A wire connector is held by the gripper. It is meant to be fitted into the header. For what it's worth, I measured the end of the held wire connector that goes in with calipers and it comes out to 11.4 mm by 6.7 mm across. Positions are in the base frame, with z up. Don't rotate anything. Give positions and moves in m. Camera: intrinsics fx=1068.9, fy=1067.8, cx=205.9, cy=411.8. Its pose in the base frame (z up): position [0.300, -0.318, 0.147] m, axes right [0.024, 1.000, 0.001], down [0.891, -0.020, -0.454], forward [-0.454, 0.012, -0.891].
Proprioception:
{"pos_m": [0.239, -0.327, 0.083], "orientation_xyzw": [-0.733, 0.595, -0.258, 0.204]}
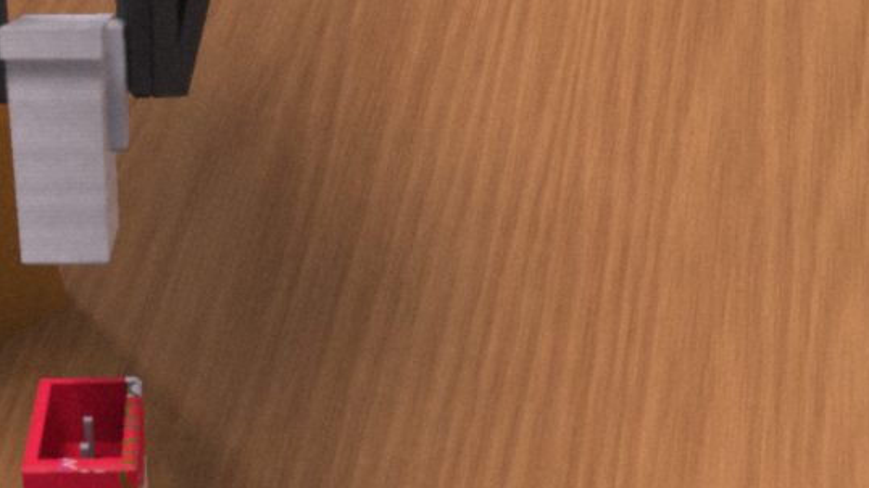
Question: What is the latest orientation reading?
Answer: [-0.733, 0.595, -0.258, 0.204]
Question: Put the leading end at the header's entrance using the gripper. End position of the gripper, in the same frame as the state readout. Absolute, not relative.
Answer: [0.248, -0.327, 0.070]
